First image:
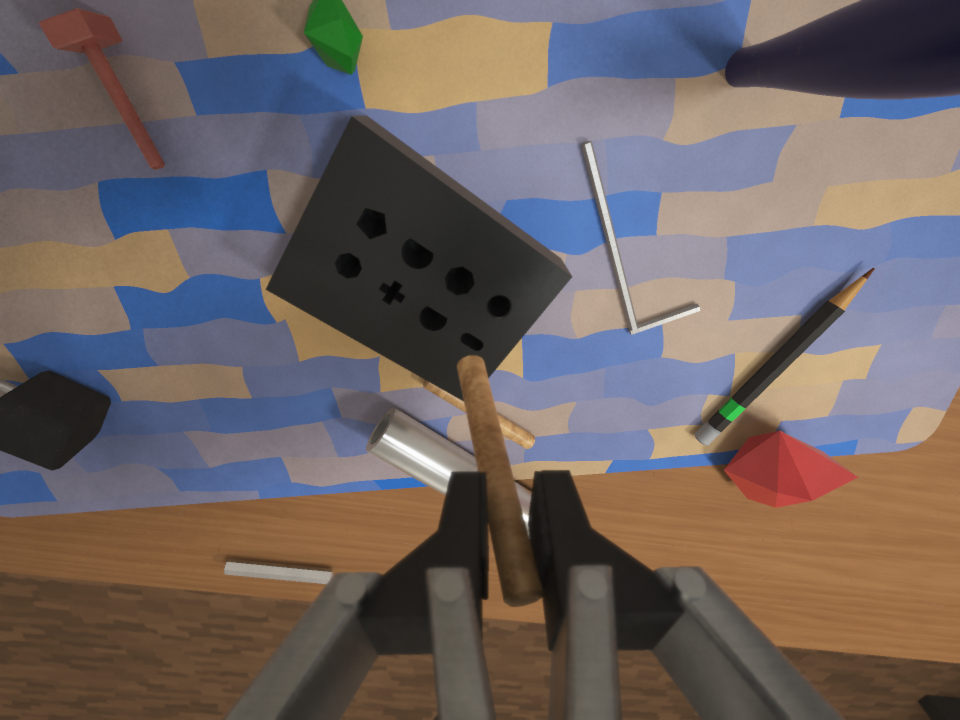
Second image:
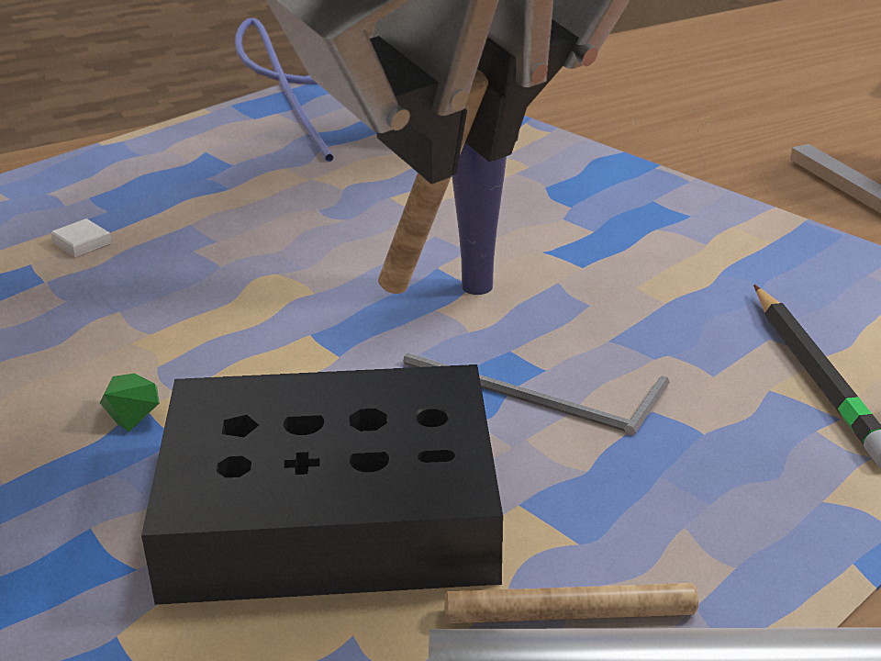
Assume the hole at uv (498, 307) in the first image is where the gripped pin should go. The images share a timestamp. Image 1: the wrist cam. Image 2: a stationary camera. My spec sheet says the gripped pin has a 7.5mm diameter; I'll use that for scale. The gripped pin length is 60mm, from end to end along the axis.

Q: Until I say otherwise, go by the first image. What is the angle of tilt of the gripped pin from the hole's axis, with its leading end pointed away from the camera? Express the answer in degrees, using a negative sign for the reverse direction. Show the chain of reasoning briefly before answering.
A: Leading end at (470, 362)
50 mm back along its center line: (512, 547)
If it were straight, that would be at (471, 503)
The difference has a component of 60.4 px farther from the camera
At about 3.72 px/mm, that's 60.4 / 3.72 = 16.2 mm
Its back end leans asin(16.2 / 50) = 19° that way, so its leading end points closer to the camera
Answer: -19

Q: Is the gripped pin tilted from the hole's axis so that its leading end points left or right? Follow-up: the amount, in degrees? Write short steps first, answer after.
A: Leading end at (470, 362)
50 mm back along its center line: (512, 547)
If it were straight, that would be at (471, 503)
The difference has a component of 36.0 px right
At about 5.37 px/mm, that's 36.0 / 5.37 = 6.7 mm
Its back end leans asin(6.7 / 50) = 8° that way, so its leading end points left
Answer: 8 deg left

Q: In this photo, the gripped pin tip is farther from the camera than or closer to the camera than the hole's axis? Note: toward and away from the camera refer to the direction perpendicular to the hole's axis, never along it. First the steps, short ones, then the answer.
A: The first image: leading end at (470, 362), hole at (498, 307)
The second image: leading end at (391, 285), hole at (432, 416)
Let g be the gap along the axis, d the offset away from the first image's camera, and s the offset to the right in the first image
s ≈ -10.3 mm
In the first image it looks 13.7 mm out along the axis: 0.38 g + 0.92 d + 0.08 s = 13.7
In the second image it looks 31.8 mm out along the axis: 0.8 g - 0.44 d + 0.4 s = 31.8
Solving: g = 43.7 mm, d = -2.2 mm
Answer: closer
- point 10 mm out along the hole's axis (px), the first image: (500, 318)
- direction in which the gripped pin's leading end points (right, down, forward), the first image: [-0.18, -0.73, 0.66]
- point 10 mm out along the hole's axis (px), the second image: (431, 385)
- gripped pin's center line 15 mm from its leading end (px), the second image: (410, 238)
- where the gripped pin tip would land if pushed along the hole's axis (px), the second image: (397, 428)
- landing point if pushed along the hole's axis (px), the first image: (469, 303)

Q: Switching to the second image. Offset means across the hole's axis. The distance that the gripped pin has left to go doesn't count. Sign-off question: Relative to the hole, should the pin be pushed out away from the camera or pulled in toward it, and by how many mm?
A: Out away from the camera, 5.0 mm

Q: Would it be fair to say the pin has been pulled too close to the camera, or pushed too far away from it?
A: pulled
